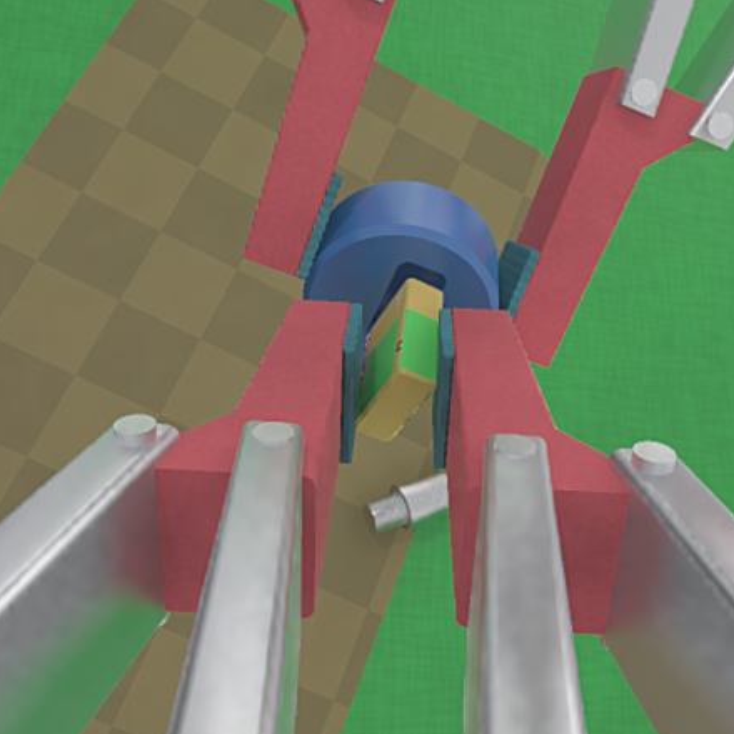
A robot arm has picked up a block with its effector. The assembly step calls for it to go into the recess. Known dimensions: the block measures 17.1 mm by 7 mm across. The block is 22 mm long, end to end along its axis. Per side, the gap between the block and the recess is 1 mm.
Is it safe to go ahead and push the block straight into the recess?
Not yet. Swing the block's rear end 5° toward the viewer, pivoting on its leading end. Roll it 7° anticlockwise, as seen from its rear end. Then push it straight in.
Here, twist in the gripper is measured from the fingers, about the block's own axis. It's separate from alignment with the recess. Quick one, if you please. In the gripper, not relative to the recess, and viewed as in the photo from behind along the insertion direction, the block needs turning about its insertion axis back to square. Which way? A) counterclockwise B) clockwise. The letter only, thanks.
A
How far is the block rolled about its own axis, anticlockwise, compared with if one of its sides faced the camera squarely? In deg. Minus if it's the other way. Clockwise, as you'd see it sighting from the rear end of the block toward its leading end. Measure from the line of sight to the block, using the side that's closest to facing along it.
-23
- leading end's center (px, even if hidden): (404, 314)
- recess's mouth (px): (405, 308)
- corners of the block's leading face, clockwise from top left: (410, 277), (441, 291), (397, 348), (368, 335)
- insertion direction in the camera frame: [0.08, -0.63, 0.77]
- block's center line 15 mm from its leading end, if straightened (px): (397, 370)
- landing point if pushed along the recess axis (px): (404, 307)
